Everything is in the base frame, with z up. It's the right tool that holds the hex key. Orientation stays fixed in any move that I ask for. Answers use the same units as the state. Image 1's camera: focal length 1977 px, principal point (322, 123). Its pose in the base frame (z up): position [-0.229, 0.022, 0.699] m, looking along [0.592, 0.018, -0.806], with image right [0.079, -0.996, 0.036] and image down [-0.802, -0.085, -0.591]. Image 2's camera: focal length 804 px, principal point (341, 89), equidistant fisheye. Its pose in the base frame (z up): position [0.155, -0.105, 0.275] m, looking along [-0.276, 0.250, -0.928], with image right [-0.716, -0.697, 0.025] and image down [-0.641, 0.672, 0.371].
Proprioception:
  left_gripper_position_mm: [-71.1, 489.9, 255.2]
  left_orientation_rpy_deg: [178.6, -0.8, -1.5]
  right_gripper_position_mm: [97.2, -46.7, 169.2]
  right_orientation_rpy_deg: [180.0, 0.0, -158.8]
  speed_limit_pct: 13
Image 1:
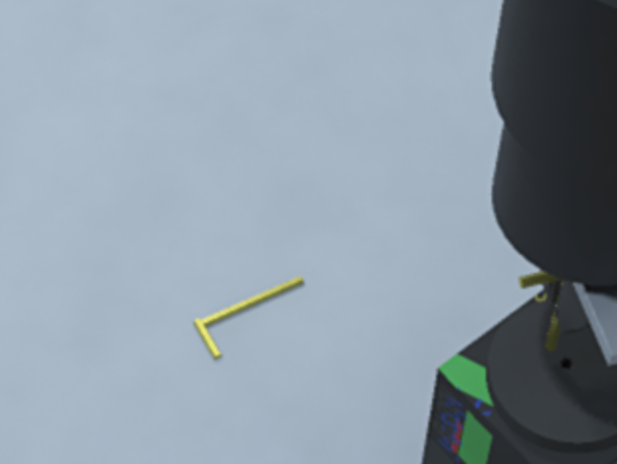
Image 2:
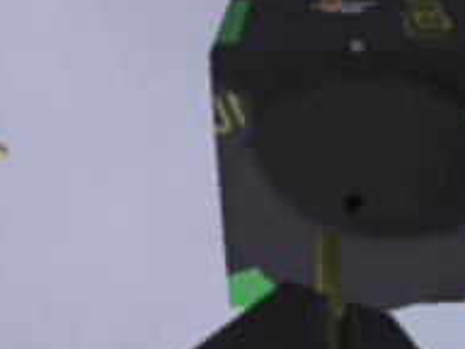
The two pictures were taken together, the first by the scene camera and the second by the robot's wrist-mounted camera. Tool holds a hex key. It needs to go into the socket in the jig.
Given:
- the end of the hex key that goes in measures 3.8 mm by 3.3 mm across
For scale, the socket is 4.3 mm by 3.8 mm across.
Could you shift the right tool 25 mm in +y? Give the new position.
[97.2, -21.7, 169.2]
